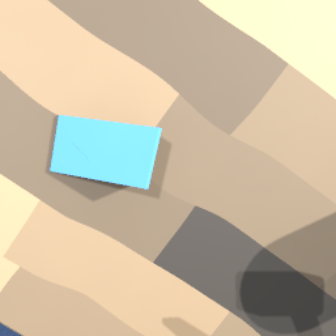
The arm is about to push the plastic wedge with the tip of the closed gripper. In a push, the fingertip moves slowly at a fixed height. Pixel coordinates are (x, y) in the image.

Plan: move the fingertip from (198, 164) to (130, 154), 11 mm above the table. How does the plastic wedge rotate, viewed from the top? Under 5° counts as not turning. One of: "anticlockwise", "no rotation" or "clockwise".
no rotation
